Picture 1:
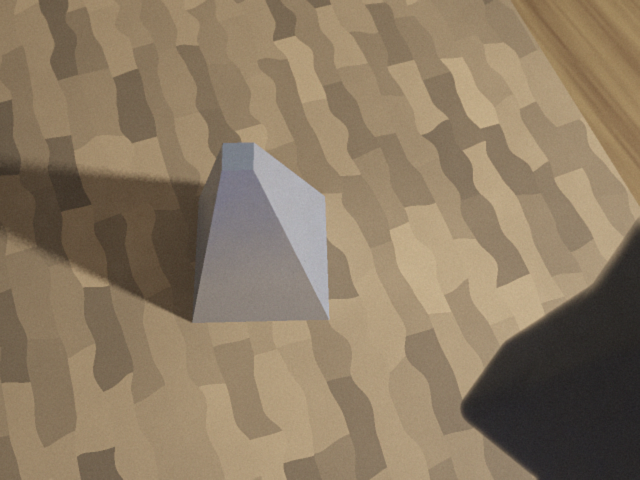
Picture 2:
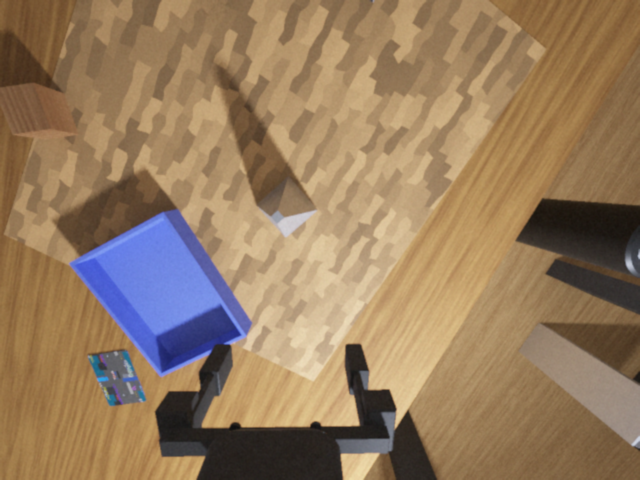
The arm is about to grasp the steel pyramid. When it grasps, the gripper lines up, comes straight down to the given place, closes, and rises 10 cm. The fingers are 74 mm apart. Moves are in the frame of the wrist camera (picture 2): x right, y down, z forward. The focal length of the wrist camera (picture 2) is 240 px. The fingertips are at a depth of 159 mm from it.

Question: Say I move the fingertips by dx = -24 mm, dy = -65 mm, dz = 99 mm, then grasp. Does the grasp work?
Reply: No
